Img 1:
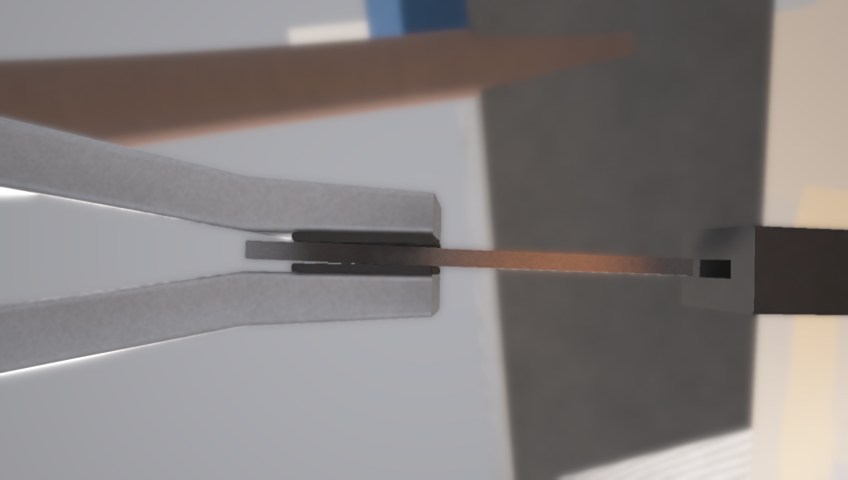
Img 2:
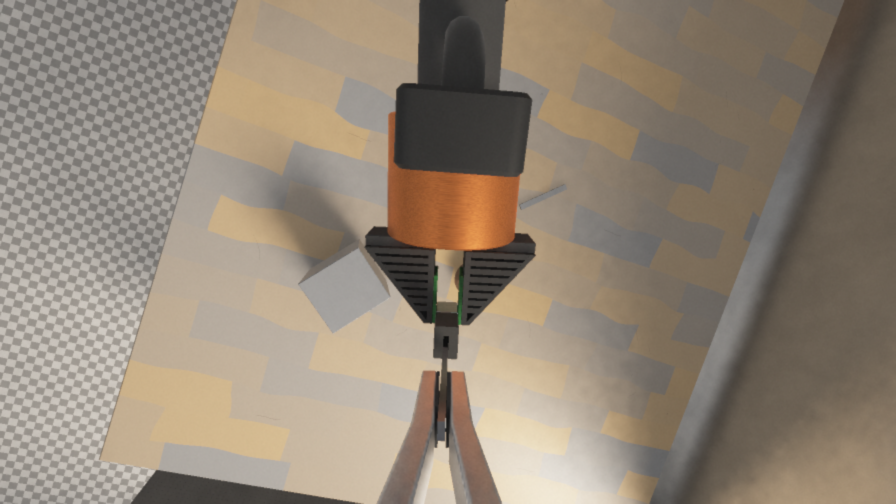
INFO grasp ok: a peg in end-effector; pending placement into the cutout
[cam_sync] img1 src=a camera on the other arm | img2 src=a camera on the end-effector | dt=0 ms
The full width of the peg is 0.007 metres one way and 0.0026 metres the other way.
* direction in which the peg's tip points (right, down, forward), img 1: [0.99, 0.04, 0.15]
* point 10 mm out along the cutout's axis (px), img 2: (445, 350)
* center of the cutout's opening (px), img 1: (714, 268)
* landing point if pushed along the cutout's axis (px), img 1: (695, 267)
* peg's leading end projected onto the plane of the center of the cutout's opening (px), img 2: (445, 351)
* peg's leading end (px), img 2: (445, 354)
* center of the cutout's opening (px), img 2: (445, 342)
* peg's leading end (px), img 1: (679, 267)
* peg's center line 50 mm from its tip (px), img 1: (359, 254)

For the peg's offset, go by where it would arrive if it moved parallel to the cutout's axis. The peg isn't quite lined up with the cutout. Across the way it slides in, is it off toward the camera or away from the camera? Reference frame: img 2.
away

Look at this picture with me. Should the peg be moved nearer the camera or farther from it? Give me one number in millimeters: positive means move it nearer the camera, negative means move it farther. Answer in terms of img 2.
+4.7 mm

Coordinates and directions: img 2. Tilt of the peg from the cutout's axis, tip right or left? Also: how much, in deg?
right, 1°
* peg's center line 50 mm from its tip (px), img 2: (442, 407)
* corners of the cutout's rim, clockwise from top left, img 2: (443, 335), (449, 336), (448, 350), (442, 349)
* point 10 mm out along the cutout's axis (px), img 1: (652, 267)

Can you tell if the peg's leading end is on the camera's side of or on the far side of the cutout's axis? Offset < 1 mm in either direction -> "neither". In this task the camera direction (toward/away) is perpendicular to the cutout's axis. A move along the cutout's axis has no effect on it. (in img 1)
far side

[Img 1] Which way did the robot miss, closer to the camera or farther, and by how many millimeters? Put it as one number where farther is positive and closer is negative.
+4.7 mm
